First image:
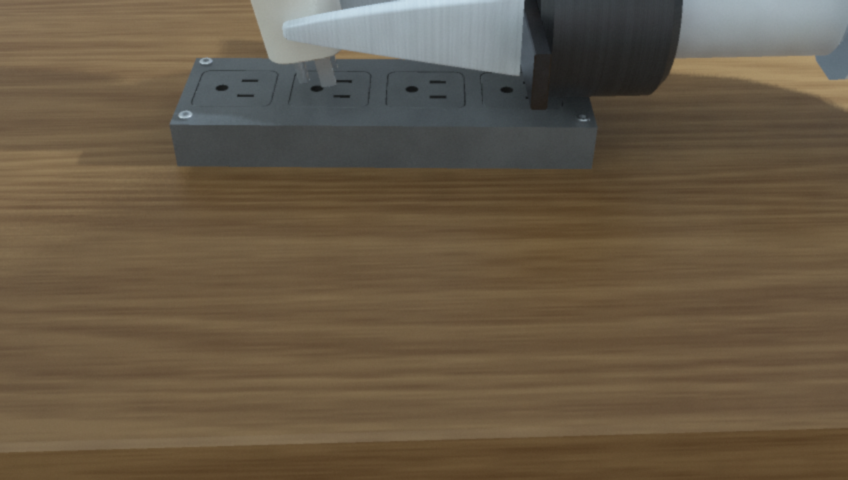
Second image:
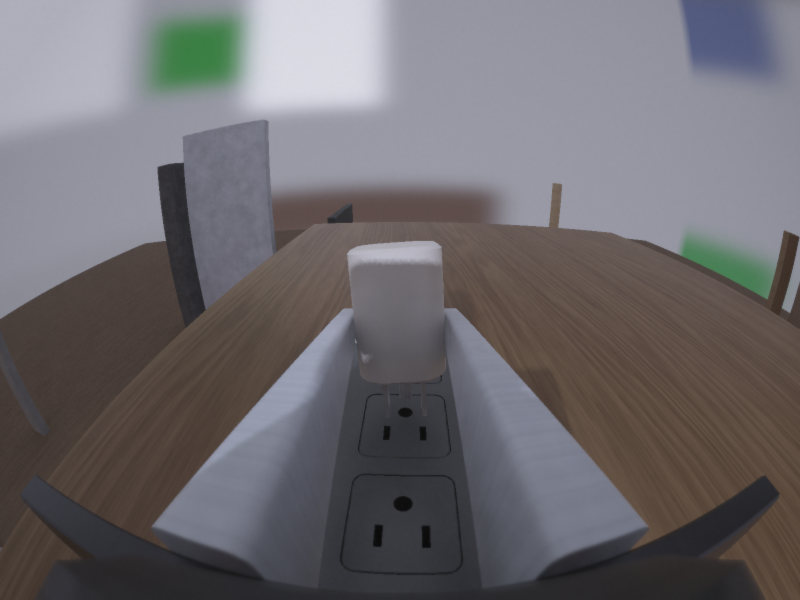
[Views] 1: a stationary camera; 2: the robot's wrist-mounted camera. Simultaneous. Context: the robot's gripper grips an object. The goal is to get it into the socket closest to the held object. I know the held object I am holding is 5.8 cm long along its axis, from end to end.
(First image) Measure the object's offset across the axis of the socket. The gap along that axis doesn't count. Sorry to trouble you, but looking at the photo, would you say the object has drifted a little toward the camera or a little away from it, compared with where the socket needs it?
away
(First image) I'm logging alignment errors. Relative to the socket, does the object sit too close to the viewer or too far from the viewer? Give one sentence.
It sits too far from the viewer.
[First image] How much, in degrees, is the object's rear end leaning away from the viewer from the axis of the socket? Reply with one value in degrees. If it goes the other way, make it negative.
-3
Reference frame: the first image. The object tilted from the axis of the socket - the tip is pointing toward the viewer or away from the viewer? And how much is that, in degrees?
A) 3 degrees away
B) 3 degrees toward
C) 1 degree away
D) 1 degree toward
A
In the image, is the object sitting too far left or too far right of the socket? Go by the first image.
Left
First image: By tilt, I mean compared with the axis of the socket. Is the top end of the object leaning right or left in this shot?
Left.
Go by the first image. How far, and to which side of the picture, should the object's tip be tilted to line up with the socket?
10° to the left
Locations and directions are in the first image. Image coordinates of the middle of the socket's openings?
(330, 88)
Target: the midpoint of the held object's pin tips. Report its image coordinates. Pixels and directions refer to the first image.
(318, 79)
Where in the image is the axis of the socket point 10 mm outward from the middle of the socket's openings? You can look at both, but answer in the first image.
(329, 67)
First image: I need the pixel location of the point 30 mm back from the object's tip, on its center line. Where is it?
(300, 16)
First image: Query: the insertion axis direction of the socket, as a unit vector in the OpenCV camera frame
[-0.01, 0.78, 0.63]
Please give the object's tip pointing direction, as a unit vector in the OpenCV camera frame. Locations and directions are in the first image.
[0.16, 0.72, 0.67]
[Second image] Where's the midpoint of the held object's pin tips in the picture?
(406, 405)
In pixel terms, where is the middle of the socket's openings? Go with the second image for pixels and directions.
(405, 423)
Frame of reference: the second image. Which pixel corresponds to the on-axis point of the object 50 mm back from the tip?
(396, 268)
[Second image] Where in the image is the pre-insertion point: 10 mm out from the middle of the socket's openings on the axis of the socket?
(405, 402)
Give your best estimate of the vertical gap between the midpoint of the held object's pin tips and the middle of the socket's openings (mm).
4.3 mm
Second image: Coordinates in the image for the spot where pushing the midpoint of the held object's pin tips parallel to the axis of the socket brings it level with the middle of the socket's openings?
(406, 413)
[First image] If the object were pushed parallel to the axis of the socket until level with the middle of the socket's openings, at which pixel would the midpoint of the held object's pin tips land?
(318, 88)
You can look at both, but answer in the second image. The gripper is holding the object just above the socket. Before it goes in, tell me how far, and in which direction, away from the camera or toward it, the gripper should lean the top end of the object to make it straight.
10 degrees, toward the camera
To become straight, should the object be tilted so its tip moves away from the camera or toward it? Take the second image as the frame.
It should be tilted so its tip moves away from the camera.
